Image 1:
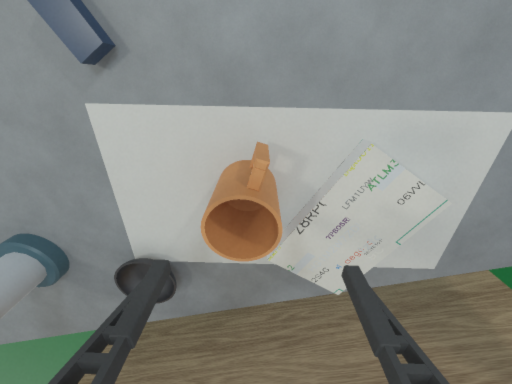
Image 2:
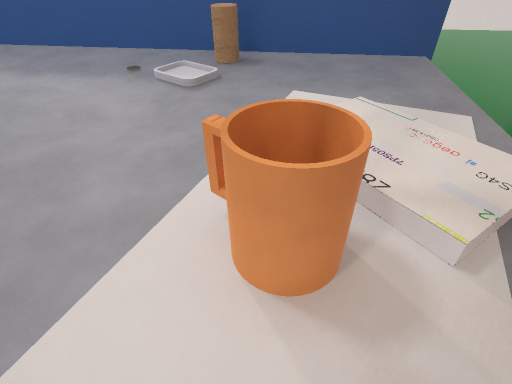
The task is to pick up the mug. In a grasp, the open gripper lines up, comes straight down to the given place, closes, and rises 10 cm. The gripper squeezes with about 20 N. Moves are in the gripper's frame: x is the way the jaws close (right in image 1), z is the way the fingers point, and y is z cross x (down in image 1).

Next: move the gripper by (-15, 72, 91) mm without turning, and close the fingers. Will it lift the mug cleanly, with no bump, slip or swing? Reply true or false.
false

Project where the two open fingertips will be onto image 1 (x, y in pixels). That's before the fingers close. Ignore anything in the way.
(198, 249) and (286, 252)

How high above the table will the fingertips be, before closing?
62 mm

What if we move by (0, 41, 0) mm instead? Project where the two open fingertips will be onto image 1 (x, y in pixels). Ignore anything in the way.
(181, 311) and (329, 316)

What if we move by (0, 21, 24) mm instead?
(188, 261) and (324, 265)
